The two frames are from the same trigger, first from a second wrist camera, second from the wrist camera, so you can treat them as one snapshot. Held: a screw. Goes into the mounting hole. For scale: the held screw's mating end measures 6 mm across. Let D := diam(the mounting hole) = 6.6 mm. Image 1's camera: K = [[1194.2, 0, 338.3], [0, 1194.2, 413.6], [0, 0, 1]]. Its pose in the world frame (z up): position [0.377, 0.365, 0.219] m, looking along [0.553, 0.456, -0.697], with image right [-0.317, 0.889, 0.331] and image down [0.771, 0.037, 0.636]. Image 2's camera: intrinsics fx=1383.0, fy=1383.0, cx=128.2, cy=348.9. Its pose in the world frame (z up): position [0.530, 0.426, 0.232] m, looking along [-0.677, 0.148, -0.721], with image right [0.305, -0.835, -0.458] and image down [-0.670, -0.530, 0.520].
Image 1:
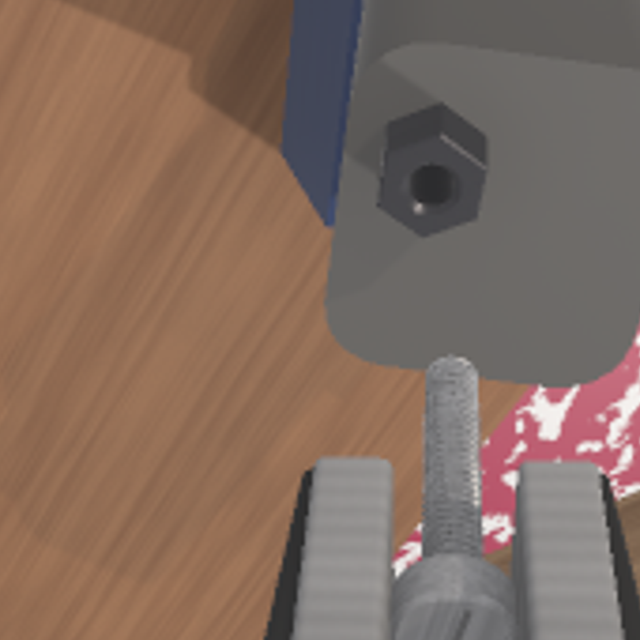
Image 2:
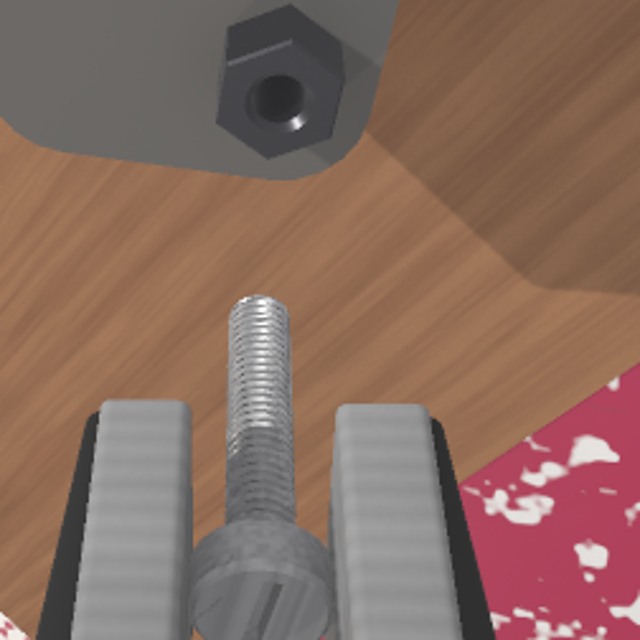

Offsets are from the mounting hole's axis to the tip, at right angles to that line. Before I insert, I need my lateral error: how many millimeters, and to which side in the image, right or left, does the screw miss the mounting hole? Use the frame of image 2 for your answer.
2.6 mm, left
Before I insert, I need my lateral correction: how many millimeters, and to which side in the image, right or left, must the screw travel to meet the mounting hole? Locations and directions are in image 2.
2.6 mm, right
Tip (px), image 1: (451, 376)
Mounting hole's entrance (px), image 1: (431, 188)
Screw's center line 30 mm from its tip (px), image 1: (452, 573)
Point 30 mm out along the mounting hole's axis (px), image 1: (429, 310)
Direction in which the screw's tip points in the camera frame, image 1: [0.07, -0.64, 0.77]
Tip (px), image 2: (259, 317)
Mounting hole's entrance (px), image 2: (279, 102)
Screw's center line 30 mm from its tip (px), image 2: (260, 541)
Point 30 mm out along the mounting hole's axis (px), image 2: (283, 241)
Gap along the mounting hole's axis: 43.1 mm
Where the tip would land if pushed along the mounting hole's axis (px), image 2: (258, 104)
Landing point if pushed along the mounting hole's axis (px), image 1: (450, 187)
